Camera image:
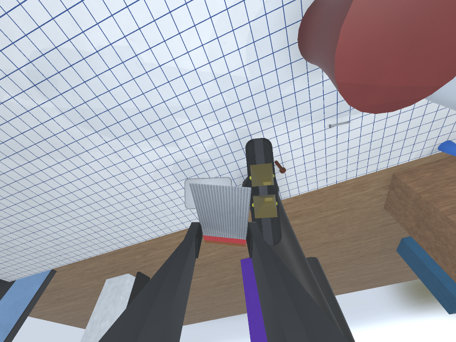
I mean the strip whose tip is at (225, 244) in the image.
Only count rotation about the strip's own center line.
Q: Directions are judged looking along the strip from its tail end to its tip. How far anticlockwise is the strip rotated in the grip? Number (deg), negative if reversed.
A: -7
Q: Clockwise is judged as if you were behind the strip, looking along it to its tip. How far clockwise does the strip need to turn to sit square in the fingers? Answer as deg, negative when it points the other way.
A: -7
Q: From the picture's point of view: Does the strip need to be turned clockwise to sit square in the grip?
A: no
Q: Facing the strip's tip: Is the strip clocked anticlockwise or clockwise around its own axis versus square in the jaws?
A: anticlockwise
